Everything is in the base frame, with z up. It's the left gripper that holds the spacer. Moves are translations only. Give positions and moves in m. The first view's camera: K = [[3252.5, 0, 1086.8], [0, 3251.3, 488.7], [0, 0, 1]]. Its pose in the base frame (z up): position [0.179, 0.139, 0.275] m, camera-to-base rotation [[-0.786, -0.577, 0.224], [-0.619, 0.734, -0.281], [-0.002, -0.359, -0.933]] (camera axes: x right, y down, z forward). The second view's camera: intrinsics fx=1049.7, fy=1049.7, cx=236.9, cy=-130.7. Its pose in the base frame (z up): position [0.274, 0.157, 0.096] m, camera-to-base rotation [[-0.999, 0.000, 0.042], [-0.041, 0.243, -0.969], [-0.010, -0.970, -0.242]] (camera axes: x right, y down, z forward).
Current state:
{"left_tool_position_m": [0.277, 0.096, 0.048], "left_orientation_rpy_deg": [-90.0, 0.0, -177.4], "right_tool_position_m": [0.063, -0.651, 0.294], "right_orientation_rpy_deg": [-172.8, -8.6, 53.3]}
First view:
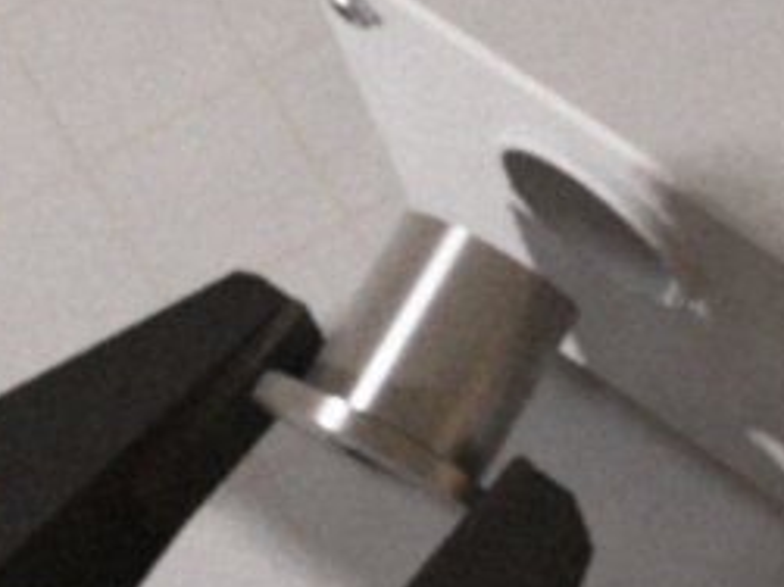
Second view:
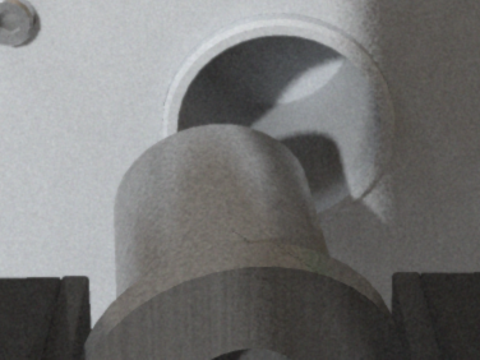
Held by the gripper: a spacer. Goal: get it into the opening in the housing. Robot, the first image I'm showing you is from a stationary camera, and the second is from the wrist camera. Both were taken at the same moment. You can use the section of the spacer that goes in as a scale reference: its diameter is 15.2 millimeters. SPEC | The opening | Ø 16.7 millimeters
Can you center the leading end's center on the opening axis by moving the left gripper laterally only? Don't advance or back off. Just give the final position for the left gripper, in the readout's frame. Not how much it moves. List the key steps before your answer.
Now at [0.277, 0.096, 0.048]
Move by [-0.005, 0.000, 0.003]
x: 0.277 - 0.005 = 0.272
y: 0.096 + 0.000 = 0.096
z: 0.048 + 0.003 = 0.051
So: [0.272, 0.096, 0.051]
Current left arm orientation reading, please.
[-90.0, 0.0, -177.4]
